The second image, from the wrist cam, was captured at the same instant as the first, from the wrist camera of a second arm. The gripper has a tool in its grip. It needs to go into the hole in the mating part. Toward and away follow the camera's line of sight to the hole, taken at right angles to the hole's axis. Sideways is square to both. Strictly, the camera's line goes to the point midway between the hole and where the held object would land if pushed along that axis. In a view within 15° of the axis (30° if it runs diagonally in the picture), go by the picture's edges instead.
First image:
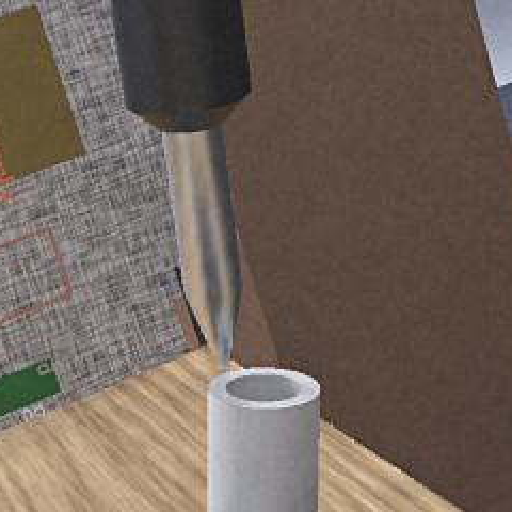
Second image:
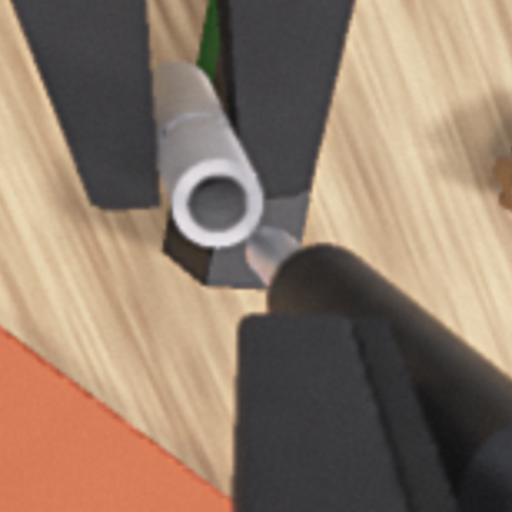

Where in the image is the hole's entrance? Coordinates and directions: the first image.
(263, 387)
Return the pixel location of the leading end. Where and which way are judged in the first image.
(224, 368)
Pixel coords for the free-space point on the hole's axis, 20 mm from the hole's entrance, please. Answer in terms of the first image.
(265, 124)
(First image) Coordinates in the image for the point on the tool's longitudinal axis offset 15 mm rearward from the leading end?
(199, 183)
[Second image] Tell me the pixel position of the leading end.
(251, 233)
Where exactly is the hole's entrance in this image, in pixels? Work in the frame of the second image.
(217, 203)
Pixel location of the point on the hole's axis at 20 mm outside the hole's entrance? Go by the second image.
(248, 282)
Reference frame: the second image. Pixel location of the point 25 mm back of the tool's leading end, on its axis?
(334, 310)
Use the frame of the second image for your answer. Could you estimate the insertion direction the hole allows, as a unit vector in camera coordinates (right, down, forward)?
[-0.04, -0.17, 0.99]
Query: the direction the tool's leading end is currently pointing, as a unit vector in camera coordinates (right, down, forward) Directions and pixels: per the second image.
[-0.16, -0.07, 0.99]
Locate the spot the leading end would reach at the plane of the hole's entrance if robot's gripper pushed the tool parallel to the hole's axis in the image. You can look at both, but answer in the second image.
(250, 232)
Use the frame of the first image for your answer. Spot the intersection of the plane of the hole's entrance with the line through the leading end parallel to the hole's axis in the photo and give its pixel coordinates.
(224, 373)
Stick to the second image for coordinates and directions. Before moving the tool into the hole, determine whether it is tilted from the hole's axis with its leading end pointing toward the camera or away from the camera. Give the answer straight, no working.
away
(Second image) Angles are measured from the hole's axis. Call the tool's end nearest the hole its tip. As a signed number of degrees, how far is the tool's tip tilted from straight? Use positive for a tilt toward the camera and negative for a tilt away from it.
-2°
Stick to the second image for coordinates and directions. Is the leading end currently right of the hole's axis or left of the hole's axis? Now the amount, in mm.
1.8 mm right
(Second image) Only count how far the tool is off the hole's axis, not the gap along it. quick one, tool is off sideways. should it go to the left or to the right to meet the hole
to the left
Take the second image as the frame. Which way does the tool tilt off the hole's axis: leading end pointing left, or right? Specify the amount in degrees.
8° left
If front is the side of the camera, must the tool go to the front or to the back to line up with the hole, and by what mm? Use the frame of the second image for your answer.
To the front, 3.8 mm.
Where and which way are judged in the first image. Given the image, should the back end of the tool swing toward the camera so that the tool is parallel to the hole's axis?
no
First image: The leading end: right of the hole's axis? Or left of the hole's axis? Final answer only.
left
